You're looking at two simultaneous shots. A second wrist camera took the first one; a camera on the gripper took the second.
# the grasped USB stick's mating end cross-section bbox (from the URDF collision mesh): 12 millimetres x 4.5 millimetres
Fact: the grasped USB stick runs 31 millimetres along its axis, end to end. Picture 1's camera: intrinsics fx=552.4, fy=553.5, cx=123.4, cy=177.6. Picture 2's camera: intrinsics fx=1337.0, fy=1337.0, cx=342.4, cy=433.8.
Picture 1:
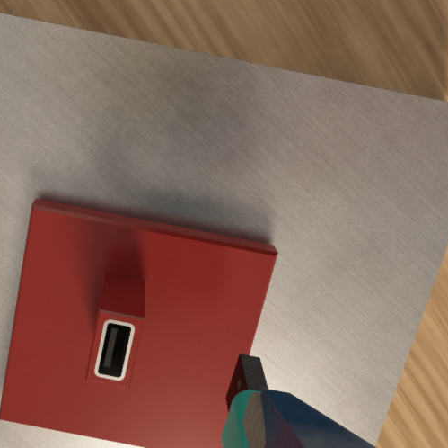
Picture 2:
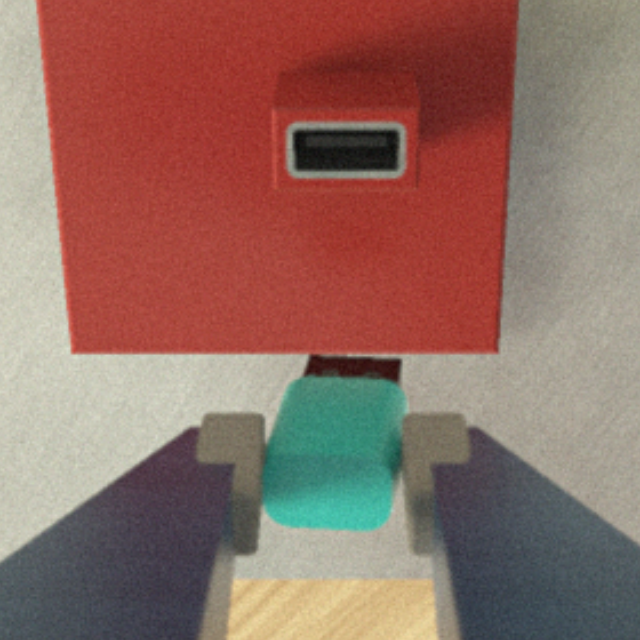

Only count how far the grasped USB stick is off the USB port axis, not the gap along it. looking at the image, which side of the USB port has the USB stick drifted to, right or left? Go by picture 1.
right
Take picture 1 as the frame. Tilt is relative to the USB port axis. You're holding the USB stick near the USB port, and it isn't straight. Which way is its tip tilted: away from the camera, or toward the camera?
toward
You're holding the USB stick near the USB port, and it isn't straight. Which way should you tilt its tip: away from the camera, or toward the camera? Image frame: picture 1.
away
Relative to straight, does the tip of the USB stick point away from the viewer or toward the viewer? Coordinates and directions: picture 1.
toward
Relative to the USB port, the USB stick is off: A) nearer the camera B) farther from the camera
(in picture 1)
B
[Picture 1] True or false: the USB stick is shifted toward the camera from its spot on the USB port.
False
